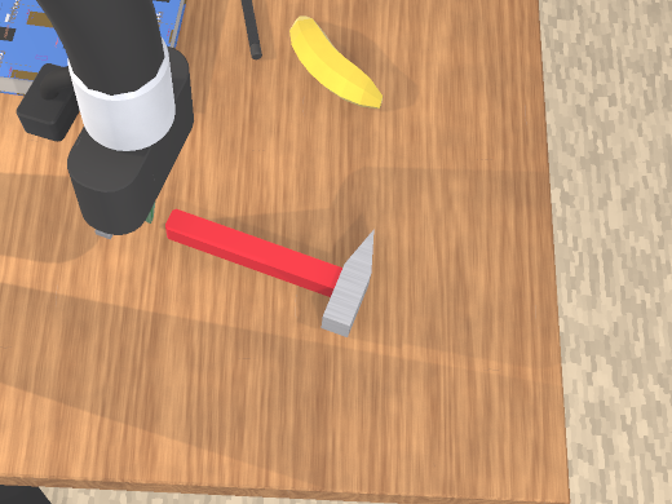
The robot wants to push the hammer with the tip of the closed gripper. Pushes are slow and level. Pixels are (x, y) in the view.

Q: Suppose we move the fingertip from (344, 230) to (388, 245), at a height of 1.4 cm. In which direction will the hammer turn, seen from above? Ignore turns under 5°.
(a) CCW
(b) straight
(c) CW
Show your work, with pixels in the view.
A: In the view, it goes mostly right.
The center of mass is at (340, 285).
The push's line passes above the center of mass.
Pushing right, above the center of mass, turns it clockwise.
Answer: c
